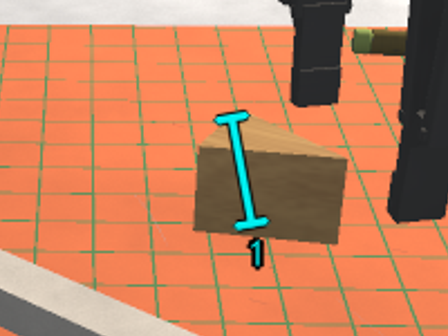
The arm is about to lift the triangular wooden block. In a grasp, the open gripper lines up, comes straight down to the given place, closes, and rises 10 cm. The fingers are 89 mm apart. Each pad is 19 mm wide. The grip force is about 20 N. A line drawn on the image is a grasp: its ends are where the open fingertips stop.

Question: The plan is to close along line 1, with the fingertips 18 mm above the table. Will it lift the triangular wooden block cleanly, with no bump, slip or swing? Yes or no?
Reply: Yes
